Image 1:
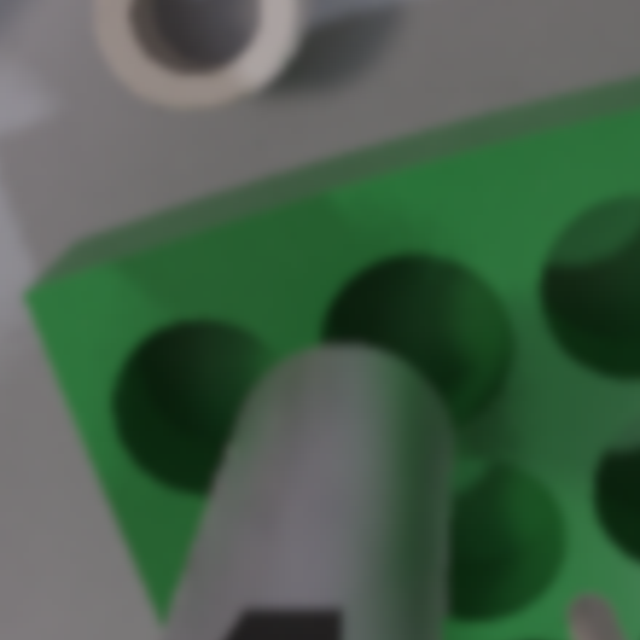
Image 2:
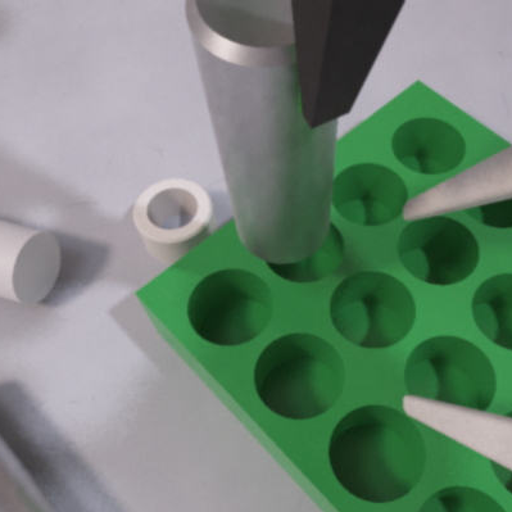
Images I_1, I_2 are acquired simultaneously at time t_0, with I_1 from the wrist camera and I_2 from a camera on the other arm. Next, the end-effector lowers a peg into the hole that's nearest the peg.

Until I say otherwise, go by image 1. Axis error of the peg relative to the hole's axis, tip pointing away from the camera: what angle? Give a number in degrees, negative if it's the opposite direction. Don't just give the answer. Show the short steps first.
Tip at (347, 437)
30 mm back along its center line: (319, 566)
If it were straight, that would be at (330, 542)
The difference has a component of 26.2 px away from the camera
At about 8.62 px/mm, that's 26.2 / 8.62 = 3.0 mm
Its rear end leans asin(3.0 / 30) = 6° that way, so its tip points toward the camera
Final answer: -6

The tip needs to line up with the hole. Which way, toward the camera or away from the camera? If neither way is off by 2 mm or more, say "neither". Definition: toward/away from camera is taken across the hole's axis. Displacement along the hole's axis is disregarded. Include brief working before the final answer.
Image 1: tip at (347, 437), hole at (416, 347)
Image 2: tip at (283, 224), hole at (303, 246)
Let g be the gap along the axis, d the offset away from image 1's camera, and s the offset to the right in image 1
s ≈ -7.8 mm
In image 1 it looks 11.3 mm out along the axis: 0.3 g + 0.95 d + 0.07 s = 11.3
In image 2 it looks 6.5 mm out along the axis: 0.53 g - 0.79 d + 0.29 s = 6.5
Solving: g = 23.9 mm, d = 4.9 mm
Final answer: toward
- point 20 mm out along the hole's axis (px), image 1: (414, 395)
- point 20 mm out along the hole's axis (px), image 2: (302, 210)
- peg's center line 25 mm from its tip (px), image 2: (279, 175)
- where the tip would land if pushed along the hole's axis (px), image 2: (286, 266)
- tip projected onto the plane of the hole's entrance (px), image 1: (356, 375)
